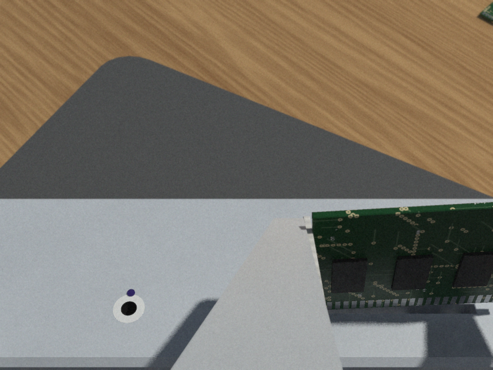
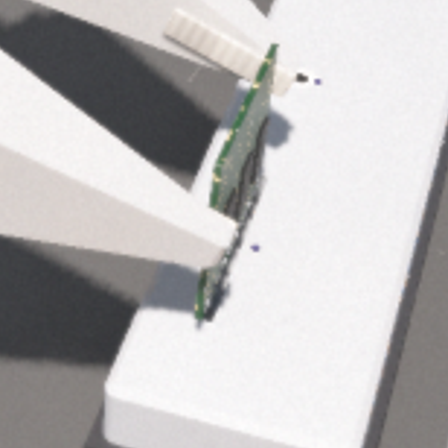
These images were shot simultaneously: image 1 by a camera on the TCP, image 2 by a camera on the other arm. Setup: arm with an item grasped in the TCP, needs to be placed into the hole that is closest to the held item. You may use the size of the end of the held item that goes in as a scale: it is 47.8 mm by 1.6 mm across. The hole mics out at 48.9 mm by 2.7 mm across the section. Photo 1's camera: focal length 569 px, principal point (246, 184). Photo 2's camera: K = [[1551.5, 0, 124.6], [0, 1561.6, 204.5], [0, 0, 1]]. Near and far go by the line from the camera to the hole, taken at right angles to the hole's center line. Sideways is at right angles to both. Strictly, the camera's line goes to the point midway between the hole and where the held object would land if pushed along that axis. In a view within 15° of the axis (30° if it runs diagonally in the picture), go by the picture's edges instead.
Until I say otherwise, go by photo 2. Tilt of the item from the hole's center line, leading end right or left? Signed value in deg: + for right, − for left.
-1
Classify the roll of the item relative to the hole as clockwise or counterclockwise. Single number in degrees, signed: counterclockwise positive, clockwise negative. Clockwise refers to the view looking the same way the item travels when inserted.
0
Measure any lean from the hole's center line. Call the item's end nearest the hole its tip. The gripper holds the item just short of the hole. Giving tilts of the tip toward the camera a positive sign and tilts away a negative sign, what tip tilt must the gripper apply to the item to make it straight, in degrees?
-5°
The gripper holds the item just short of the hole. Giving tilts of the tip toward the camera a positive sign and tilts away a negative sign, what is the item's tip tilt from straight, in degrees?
+5°
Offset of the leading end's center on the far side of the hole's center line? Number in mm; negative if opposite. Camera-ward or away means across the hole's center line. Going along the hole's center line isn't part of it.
-7
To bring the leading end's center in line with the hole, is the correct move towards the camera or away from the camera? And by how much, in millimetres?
7 mm away
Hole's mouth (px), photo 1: (379, 308)
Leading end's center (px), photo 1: (409, 303)
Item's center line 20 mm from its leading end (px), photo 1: (420, 259)
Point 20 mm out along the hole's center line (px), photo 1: (394, 266)
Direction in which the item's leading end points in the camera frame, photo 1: [0.09, 0.65, 0.76]
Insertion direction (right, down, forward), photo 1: [0.00, 0.64, 0.77]
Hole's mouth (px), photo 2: (235, 244)
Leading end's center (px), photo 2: (226, 252)
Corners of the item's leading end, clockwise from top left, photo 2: (249, 191), (256, 192), (201, 320), (194, 318)
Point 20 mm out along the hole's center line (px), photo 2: (243, 173)
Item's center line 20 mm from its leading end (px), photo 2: (237, 175)
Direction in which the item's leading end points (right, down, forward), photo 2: [-0.07, 0.80, 0.60]
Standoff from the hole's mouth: 4 mm
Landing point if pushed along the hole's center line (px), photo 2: (225, 264)
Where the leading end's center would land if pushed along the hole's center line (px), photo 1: (406, 310)
